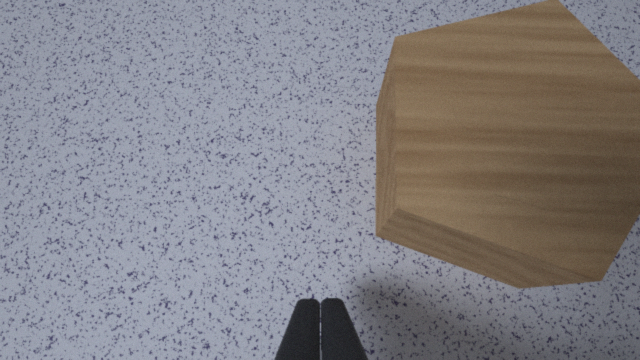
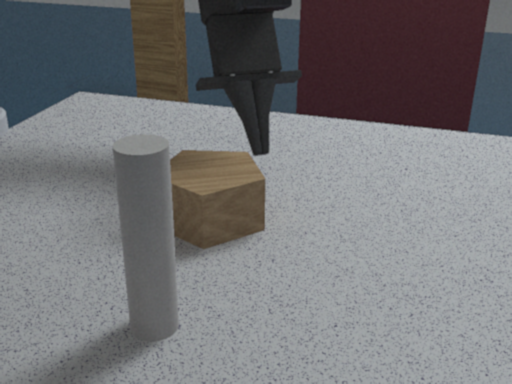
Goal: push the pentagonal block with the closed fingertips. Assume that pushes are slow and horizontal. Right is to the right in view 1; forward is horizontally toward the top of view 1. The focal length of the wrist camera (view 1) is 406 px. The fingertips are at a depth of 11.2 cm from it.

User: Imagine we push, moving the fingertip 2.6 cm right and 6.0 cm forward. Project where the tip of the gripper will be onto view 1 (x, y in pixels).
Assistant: [401, 115]

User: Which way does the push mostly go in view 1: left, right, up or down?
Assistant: up

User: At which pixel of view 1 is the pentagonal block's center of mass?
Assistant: [494, 150]

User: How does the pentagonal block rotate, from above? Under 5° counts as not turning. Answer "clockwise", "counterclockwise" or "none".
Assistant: clockwise

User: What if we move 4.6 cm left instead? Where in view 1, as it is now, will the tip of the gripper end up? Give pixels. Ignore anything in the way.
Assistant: [152, 312]
